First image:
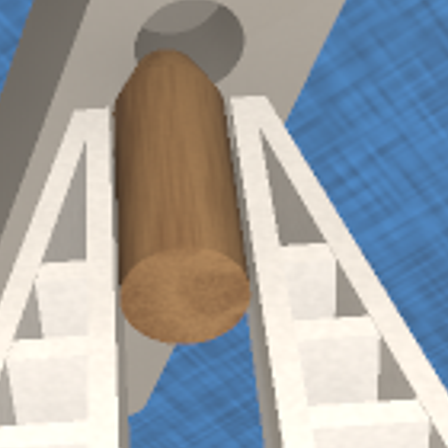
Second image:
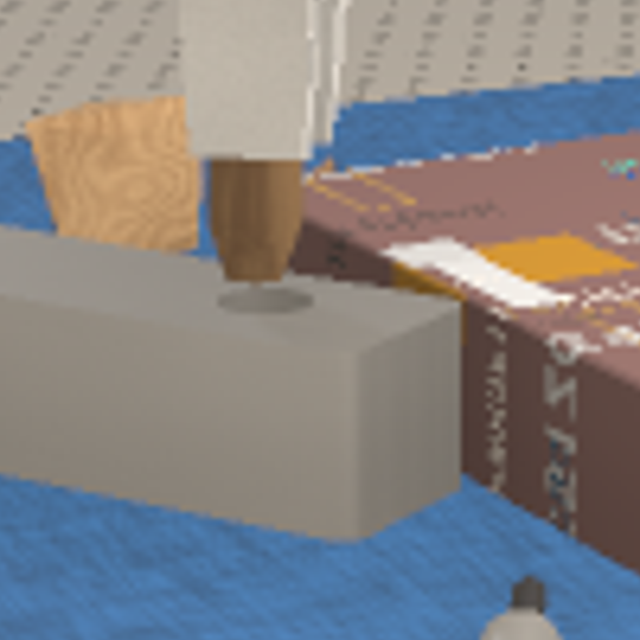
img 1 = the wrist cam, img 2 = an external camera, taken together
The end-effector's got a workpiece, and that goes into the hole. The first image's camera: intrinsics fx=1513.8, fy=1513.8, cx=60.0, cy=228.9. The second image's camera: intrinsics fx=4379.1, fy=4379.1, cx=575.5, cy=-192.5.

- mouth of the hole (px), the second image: (265, 301)
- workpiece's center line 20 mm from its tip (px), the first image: (175, 190)
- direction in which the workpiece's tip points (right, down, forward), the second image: [-0.03, 1.00, 0.08]
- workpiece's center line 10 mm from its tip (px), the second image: (255, 197)

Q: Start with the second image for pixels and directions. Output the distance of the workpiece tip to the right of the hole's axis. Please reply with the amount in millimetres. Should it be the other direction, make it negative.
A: -1.4

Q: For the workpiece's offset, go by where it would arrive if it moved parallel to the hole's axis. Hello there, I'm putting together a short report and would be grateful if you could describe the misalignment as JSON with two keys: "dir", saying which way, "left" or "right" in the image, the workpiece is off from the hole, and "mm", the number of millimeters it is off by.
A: {"dir": "left", "mm": 1.4}
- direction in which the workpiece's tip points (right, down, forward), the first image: [0.00, -0.63, 0.77]
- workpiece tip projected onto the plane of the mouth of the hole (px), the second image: (253, 294)
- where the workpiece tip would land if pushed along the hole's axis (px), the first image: (163, 65)

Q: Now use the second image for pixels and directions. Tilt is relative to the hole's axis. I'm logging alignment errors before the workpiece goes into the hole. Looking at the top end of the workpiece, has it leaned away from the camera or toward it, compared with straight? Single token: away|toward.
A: away

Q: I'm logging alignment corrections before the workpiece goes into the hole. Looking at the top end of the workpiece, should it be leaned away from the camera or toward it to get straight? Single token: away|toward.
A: toward
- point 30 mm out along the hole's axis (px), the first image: (239, 223)
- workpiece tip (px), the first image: (165, 76)
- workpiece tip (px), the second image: (253, 278)

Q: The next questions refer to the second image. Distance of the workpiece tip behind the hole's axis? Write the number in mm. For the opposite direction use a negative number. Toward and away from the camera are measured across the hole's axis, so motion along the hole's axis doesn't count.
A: 3.4

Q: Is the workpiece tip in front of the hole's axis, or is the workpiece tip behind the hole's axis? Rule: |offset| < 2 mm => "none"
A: behind
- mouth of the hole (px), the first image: (189, 46)

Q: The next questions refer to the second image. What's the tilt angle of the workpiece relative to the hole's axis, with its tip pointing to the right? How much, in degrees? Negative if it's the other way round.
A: -2.3
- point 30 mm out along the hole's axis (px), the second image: (261, 62)
